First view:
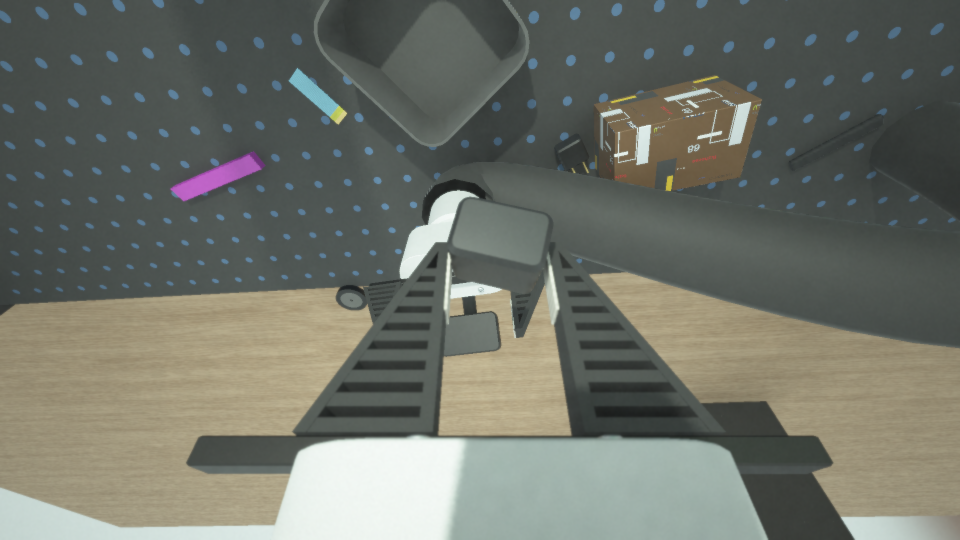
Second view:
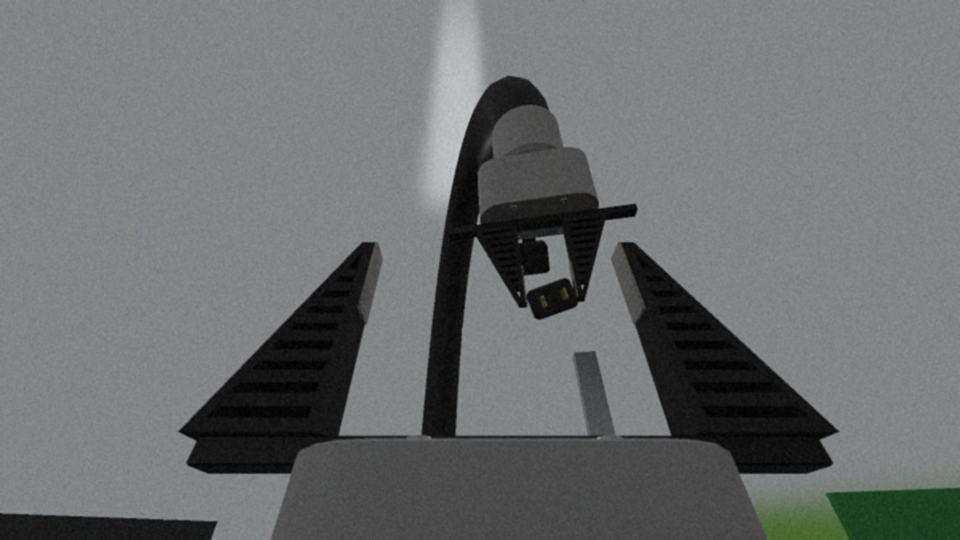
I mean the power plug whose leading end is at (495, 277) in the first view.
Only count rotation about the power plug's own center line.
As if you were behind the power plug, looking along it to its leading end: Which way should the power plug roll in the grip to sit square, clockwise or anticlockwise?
anticlockwise
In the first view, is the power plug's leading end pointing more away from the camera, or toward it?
away
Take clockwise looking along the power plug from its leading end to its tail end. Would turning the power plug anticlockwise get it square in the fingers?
no
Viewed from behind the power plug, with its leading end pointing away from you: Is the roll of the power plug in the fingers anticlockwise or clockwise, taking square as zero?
clockwise
